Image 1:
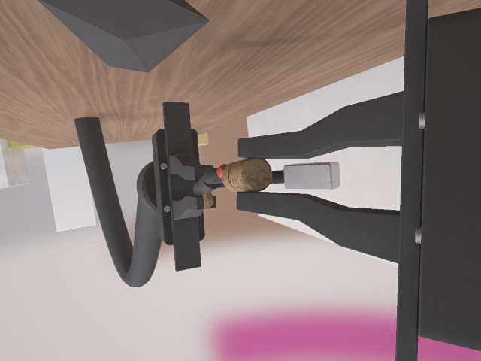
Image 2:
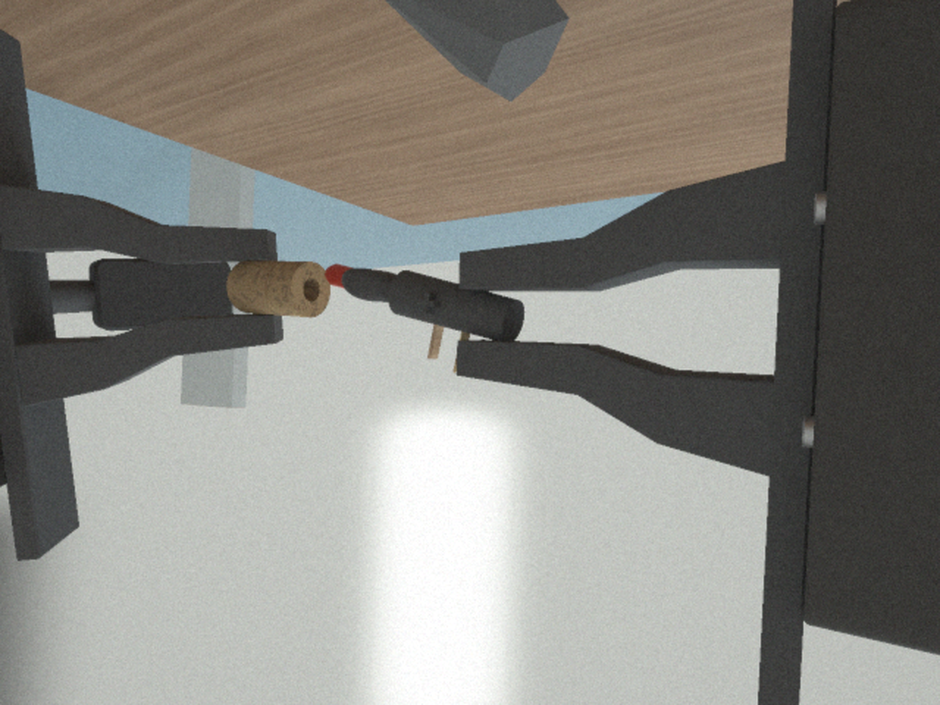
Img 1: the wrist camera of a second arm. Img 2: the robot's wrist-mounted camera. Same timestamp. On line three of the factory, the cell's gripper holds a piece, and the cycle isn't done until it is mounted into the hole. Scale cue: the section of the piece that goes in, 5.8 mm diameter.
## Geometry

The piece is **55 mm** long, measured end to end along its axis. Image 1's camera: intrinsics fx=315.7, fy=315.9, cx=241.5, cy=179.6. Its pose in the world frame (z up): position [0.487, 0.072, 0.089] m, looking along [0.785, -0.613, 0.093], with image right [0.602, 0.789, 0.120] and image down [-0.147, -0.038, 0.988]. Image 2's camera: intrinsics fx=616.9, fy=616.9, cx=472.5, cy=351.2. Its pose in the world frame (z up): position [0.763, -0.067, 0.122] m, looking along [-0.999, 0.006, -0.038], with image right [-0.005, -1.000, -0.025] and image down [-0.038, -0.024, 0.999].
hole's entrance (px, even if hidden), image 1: (235, 177)
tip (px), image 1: (226, 168)
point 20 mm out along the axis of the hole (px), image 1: (221, 179)
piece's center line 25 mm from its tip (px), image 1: (212, 179)
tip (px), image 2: (330, 273)
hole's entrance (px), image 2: (311, 289)
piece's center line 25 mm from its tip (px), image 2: (405, 293)
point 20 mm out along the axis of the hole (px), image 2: (373, 292)
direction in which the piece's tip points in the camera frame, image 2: [-0.83, -0.25, 0.49]
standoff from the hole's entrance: 3 mm
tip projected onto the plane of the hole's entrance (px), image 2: (321, 273)
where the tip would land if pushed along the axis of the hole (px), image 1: (228, 168)
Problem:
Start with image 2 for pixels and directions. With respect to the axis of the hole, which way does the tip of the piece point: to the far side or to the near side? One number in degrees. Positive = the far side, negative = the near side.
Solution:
3
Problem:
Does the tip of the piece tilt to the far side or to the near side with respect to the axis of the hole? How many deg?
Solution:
far side, 3°
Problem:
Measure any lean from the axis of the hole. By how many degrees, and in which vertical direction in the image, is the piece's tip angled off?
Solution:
10° up
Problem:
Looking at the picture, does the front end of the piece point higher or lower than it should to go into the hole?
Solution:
higher
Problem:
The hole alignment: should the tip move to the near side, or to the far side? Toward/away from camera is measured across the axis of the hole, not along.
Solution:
near side
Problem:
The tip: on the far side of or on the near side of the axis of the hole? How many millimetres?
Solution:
far side, 4 mm
